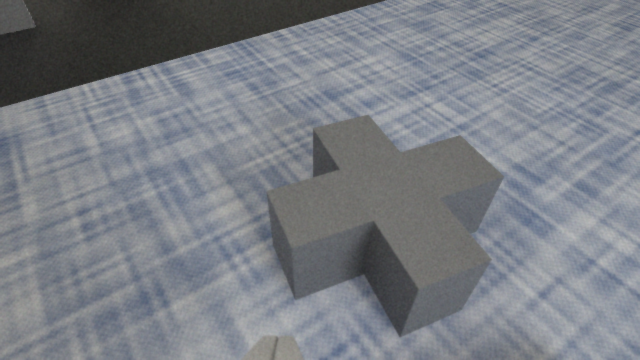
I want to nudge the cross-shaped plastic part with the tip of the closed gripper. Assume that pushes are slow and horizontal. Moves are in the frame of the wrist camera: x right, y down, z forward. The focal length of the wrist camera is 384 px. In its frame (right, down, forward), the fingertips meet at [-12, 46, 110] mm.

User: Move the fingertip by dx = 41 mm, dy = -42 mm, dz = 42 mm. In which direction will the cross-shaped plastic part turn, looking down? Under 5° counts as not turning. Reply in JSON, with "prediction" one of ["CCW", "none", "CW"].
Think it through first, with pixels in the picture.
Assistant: The push goes from [278, 341] to [393, 191].
In the picture, it goes mostly up.
The center of mass is at [382, 213]. Projected to the push's height, it's at [384, 202].
The push's line passes through the center of mass.
Pushing up, through the center of mass, slides it with almost no turn.
Answer: {"prediction": "none"}
